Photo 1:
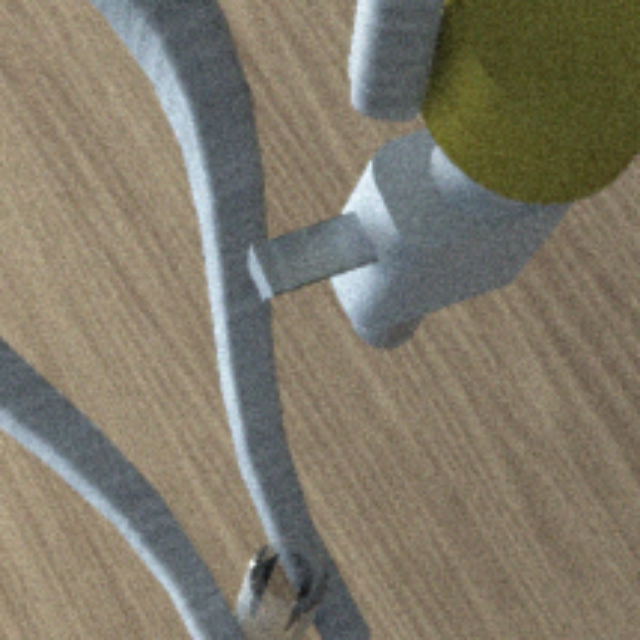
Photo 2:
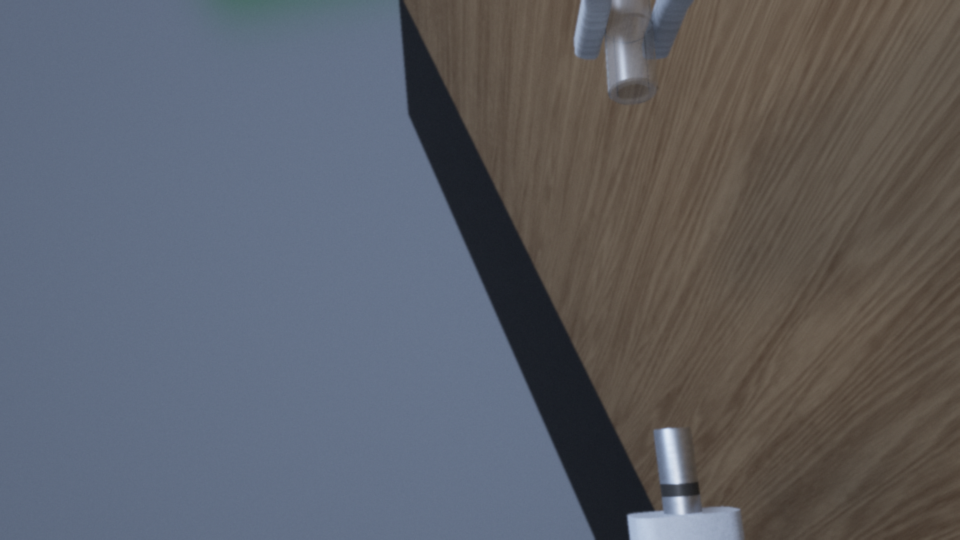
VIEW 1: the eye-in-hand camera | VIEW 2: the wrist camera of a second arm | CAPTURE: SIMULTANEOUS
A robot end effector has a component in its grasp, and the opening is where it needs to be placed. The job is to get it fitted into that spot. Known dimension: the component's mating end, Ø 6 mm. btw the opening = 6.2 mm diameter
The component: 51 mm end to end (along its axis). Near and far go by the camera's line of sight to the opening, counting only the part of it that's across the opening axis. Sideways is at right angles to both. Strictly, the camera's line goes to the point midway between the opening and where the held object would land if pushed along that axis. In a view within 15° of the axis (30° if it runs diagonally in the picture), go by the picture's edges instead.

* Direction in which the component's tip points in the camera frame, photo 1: [-0.19, 0.22, 0.96]
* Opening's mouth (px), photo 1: (288, 576)
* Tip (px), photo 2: (671, 428)
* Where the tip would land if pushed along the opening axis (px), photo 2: (643, 85)
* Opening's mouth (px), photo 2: (633, 92)
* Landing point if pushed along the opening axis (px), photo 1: (290, 553)
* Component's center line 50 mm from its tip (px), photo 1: (575, 27)
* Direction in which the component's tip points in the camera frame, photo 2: [-0.07, -0.97, 0.25]
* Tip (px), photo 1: (382, 319)

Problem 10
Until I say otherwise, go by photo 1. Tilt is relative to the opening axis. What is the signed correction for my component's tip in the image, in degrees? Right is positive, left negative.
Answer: 6°

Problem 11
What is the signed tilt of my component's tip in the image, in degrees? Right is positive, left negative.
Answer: -6°

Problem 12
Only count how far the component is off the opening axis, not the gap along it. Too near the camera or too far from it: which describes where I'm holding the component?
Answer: Too far from it.

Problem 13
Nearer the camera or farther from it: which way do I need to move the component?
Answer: Nearer the camera.
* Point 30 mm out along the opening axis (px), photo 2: (644, 237)

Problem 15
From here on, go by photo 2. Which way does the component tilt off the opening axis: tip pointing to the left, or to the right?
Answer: Left

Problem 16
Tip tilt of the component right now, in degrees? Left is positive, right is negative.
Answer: +3°
